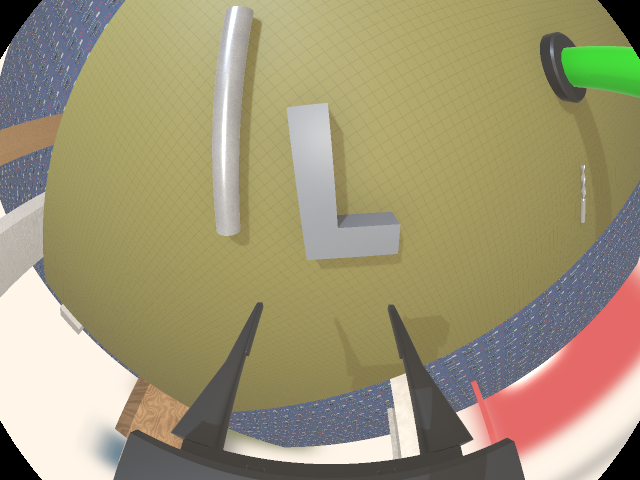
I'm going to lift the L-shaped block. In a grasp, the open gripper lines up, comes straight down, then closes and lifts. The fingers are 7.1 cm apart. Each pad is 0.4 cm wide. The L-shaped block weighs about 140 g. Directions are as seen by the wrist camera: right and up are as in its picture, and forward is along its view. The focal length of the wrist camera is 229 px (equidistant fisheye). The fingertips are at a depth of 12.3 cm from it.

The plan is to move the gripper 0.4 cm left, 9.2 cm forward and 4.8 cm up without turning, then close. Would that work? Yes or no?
No

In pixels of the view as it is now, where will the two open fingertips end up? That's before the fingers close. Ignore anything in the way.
(281, 228) and (356, 229)

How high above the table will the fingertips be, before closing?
0.5 cm

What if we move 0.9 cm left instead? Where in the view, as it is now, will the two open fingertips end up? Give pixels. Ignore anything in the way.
(248, 303) and (372, 307)

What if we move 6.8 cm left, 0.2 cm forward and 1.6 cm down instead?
(172, 317) and (269, 331)

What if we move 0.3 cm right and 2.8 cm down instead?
(271, 348) and (389, 349)

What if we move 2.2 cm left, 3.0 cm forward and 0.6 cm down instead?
(244, 299) and (344, 303)
